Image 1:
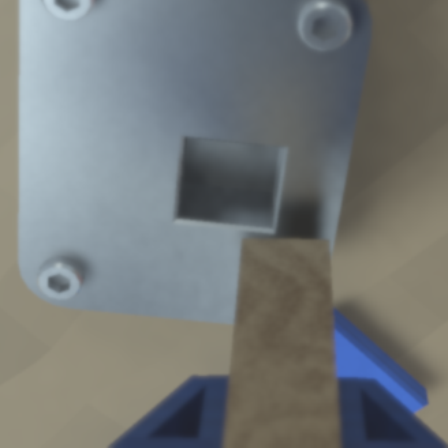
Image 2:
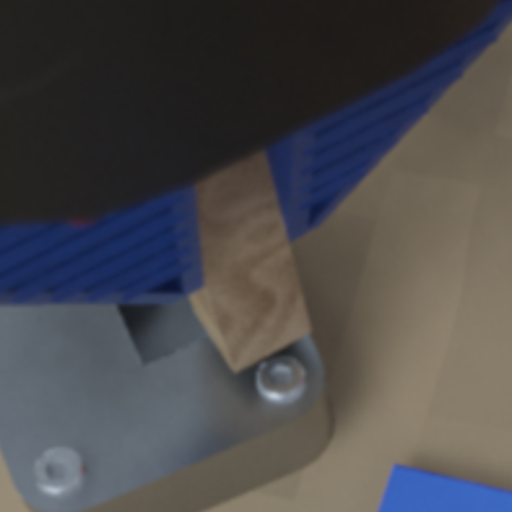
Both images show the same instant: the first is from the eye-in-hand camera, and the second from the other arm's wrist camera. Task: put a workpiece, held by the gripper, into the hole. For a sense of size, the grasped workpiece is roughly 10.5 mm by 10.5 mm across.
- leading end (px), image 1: [285, 274]
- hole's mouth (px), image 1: [229, 186]
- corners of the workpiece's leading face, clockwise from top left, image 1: [241, 238], [329, 239], [326, 309], [242, 308]
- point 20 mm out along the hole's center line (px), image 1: [218, 297]
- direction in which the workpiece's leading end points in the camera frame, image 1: [0.01, -0.40, 0.92]
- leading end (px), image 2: [252, 321]
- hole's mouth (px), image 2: [170, 306]
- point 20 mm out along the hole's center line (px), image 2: [139, 217]
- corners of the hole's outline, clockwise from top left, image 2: [108, 287], [197, 251], [233, 325], [141, 362]
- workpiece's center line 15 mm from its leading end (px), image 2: [231, 252]
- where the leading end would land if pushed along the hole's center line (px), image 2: [257, 338]
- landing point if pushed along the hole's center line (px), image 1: [285, 252]

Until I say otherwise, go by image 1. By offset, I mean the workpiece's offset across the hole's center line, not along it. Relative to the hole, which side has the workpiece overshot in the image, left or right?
Right

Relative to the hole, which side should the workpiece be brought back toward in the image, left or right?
Left

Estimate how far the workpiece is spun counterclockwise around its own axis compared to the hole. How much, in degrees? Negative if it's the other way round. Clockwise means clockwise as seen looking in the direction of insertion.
6

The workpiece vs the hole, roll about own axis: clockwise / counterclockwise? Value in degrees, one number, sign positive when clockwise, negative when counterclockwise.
-6

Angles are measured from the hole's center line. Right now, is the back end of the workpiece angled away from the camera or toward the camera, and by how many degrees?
Toward the camera, 2 degrees

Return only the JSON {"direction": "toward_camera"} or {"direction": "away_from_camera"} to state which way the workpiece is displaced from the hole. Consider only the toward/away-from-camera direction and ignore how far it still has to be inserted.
{"direction": "away_from_camera"}

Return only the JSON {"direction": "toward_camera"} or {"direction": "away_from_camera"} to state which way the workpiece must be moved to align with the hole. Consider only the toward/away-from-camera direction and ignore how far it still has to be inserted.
{"direction": "toward_camera"}

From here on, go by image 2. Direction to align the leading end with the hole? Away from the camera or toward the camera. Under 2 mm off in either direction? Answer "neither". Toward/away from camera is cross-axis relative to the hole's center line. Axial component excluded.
away

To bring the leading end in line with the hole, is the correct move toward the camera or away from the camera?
away

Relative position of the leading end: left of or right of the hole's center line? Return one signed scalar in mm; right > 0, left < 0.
9.0

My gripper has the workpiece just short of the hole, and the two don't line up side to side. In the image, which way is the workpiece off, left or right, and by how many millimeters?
Right, 9.0 mm
